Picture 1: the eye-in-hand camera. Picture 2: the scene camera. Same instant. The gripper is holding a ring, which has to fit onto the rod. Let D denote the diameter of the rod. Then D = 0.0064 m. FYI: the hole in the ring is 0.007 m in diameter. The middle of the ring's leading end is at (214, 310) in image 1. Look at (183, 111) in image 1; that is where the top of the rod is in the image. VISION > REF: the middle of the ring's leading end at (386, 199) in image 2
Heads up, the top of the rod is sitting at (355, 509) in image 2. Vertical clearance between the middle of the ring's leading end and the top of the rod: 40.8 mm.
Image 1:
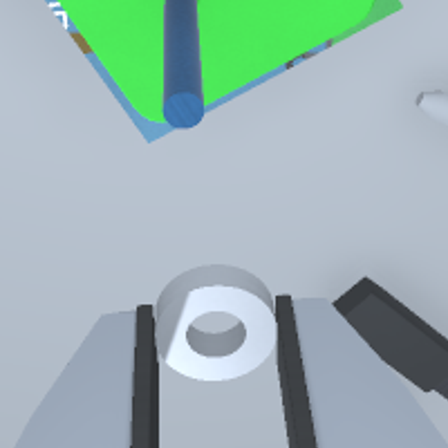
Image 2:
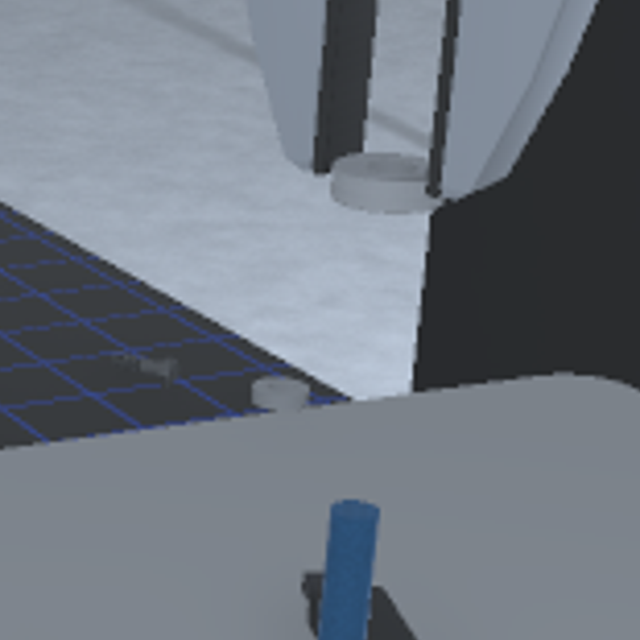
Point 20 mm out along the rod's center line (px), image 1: (185, 180)

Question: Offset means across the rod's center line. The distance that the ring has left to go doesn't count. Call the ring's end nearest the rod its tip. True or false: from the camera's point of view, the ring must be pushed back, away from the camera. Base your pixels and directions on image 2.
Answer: False

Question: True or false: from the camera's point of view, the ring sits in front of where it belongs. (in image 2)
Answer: False
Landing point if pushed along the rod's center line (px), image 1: (203, 140)

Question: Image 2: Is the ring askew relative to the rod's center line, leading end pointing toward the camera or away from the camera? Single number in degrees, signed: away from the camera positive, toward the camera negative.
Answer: 0.0
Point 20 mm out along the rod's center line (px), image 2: (370, 367)
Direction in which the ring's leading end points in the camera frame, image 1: [-0.06, -0.45, 0.89]
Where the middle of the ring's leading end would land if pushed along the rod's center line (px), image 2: (356, 492)

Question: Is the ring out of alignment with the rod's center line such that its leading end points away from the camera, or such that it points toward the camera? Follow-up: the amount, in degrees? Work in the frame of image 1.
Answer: 0.0 degrees
